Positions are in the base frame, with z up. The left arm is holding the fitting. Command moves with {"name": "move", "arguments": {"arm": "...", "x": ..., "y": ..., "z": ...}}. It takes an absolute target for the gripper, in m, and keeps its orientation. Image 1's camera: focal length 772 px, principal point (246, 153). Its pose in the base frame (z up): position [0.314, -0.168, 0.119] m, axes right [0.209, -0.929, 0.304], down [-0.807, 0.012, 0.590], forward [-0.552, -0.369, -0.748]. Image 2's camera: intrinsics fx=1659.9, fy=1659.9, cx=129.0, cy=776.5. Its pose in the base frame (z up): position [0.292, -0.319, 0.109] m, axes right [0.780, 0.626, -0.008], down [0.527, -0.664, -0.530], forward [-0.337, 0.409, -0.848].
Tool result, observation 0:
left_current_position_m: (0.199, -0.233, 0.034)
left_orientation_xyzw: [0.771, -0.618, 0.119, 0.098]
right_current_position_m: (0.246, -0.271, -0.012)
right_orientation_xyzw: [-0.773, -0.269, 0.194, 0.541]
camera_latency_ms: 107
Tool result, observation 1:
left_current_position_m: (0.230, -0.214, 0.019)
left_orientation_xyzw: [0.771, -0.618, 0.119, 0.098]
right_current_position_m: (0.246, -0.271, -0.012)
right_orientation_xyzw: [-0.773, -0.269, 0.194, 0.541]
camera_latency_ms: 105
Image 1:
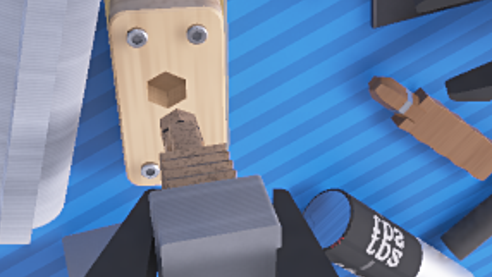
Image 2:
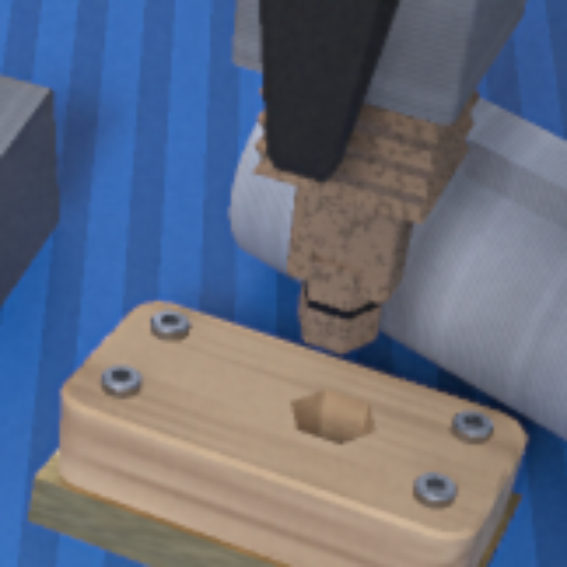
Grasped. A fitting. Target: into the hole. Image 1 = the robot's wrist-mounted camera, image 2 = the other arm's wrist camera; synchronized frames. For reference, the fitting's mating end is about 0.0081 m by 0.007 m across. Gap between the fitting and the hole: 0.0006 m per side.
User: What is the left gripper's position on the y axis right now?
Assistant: -0.214
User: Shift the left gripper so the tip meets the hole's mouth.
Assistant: {"name": "move", "arguments": {"arm": "left", "x": 0.231, "y": -0.214, "z": 0.008}}
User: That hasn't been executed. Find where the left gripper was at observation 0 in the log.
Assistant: (0.199, -0.233, 0.034)
